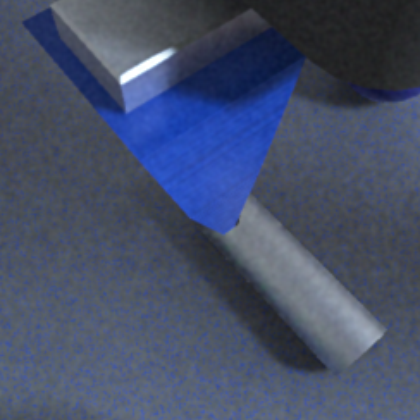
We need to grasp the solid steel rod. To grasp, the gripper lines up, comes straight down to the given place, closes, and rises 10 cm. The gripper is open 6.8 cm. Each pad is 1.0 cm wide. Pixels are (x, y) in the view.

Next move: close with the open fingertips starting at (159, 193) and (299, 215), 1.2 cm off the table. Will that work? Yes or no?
No
